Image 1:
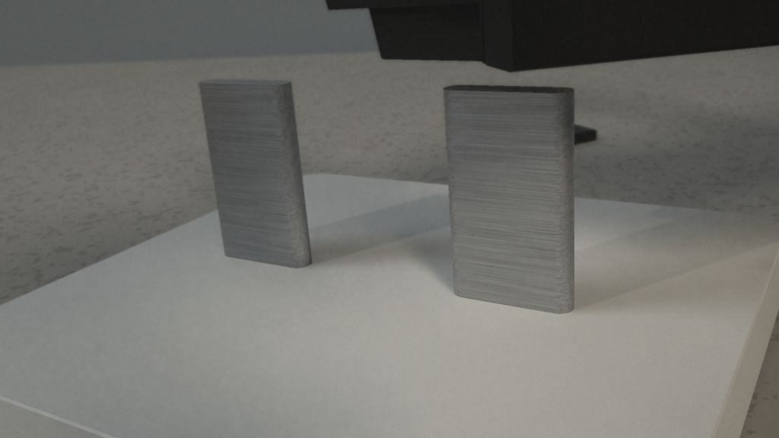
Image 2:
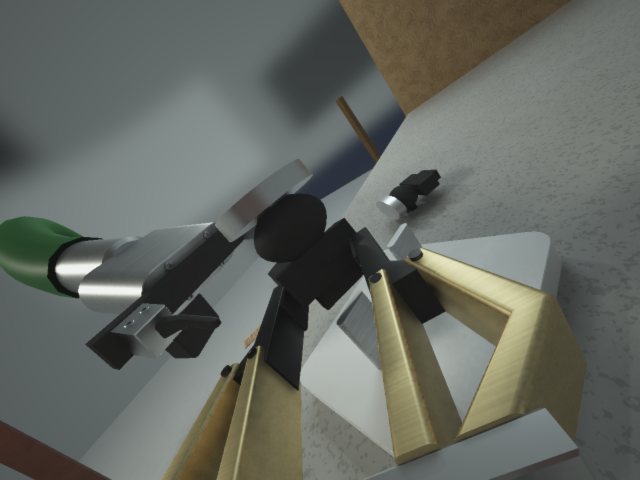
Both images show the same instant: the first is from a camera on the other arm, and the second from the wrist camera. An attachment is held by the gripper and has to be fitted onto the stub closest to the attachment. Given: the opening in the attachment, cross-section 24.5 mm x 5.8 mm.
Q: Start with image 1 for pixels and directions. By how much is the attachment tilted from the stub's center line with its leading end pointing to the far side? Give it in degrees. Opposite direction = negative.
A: 8

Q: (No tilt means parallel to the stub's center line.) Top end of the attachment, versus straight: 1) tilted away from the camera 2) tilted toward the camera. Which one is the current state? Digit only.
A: 2

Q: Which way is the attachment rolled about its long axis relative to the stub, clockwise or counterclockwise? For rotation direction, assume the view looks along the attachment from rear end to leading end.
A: Clockwise

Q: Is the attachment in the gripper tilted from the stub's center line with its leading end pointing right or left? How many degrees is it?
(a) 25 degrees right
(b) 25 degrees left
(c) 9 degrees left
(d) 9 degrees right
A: d

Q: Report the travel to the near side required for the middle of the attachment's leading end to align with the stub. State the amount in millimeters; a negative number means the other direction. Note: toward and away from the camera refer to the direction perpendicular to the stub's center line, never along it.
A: 0.1

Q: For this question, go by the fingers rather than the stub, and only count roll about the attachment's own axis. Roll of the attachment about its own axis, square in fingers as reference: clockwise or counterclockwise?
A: Counterclockwise
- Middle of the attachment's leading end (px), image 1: [464, 49]
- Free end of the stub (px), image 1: [506, 88]
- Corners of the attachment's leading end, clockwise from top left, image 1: [379, 60], [423, 38], [559, 37], [515, 62]
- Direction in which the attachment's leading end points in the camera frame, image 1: [0.23, 0.88, 0.42]
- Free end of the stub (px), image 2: [349, 306]
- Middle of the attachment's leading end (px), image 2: [344, 289]
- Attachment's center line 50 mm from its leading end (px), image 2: [285, 221]
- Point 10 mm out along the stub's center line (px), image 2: [338, 294]
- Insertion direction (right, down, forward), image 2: [0.61, 0.74, 0.29]
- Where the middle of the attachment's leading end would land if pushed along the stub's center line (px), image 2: [352, 297]
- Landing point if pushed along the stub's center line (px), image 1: [466, 90]

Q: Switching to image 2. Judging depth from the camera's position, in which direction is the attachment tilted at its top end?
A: Away from the camera's position

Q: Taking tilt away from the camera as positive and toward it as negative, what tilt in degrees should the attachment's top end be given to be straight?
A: -11°
